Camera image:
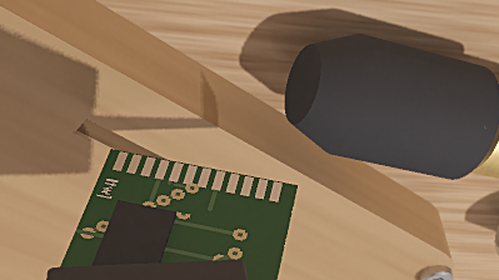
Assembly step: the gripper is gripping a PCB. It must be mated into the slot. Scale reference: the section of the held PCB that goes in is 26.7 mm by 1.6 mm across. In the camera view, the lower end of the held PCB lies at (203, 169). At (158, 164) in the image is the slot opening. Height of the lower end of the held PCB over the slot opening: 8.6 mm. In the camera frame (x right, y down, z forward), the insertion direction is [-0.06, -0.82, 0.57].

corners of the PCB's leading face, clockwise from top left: (111, 147), (298, 184), (296, 192), (111, 155)
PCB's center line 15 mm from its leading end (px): (176, 251)
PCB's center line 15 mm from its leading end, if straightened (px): (210, 258)
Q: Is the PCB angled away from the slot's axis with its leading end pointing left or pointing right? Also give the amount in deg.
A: right, 17°
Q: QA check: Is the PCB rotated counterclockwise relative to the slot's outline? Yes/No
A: Yes
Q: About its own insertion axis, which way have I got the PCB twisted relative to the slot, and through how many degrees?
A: Counterclockwise, through 39 degrees.
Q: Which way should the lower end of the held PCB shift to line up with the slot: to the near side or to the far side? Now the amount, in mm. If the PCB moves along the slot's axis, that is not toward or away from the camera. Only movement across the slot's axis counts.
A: far side, 8.4 mm
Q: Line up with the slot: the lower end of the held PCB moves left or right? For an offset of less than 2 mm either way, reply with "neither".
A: left
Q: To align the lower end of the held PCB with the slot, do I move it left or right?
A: left
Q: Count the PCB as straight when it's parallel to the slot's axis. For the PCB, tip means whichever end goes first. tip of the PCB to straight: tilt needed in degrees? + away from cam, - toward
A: -4°
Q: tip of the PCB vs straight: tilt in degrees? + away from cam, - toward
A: +4°
